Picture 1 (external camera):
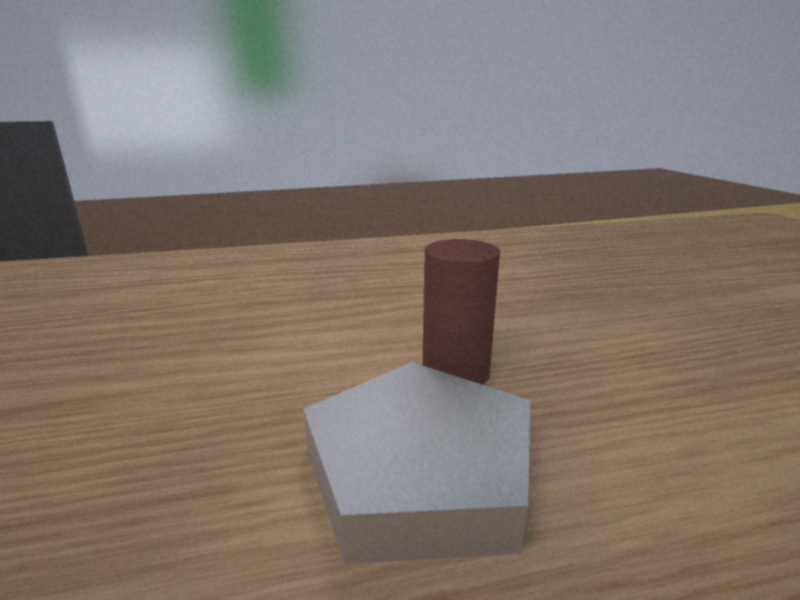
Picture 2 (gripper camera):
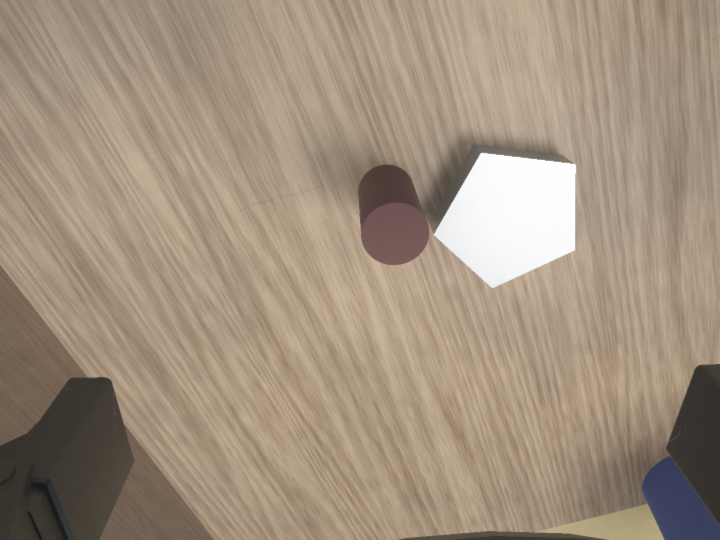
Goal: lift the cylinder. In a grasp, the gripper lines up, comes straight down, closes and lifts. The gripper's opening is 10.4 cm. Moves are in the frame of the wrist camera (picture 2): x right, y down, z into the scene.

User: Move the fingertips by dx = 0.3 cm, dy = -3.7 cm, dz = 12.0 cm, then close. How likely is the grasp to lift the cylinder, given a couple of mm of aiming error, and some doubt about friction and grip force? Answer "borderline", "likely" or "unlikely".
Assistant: borderline

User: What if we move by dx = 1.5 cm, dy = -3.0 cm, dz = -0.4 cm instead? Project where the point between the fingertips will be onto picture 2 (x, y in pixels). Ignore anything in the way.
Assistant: [489, 253]

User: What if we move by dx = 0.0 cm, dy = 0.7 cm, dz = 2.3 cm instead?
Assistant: [396, 418]
